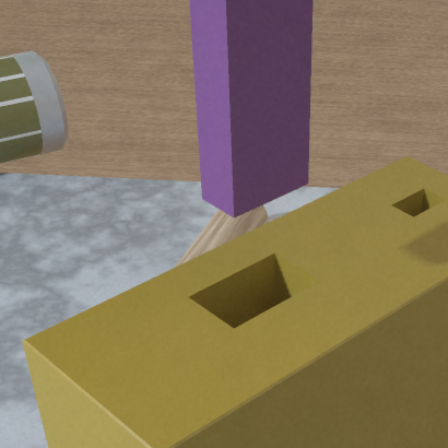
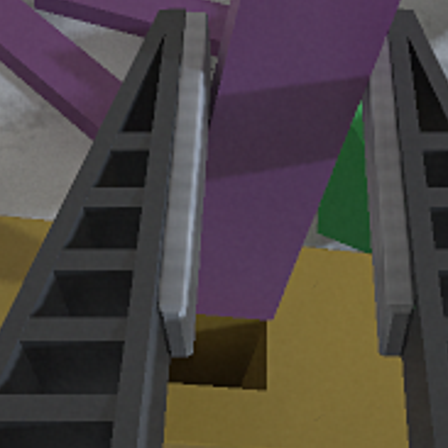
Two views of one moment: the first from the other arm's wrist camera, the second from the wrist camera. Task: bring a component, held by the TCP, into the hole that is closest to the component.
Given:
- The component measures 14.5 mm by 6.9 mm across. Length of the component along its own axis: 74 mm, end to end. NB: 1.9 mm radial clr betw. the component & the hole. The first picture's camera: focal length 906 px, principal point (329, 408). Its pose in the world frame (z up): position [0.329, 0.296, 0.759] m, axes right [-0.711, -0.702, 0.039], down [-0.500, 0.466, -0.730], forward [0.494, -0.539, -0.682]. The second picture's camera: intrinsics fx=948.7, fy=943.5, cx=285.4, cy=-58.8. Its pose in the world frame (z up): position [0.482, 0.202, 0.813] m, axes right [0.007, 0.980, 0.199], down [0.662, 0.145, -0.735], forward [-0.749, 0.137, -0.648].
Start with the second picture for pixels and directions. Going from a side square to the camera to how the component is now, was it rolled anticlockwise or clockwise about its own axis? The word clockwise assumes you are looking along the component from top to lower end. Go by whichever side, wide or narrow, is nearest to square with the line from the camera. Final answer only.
anticlockwise
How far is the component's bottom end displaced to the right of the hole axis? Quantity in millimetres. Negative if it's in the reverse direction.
0
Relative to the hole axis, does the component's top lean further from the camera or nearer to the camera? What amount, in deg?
0°
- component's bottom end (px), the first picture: (256, 192)
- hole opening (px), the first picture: (255, 288)
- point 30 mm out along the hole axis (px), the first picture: (251, 106)
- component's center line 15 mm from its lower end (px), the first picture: (254, 92)
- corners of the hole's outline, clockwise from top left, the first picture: (188, 296), (274, 253), (320, 280), (233, 328)
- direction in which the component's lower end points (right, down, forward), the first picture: [-0.04, 0.73, 0.68]
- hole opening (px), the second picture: (205, 349)
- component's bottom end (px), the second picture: (220, 292)
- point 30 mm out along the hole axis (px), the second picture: (239, 242)
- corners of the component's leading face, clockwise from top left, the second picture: (169, 263), (272, 273), (272, 321), (165, 311)
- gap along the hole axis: 17 mm
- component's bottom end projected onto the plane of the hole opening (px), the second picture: (202, 348)
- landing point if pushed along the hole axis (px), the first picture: (257, 287)
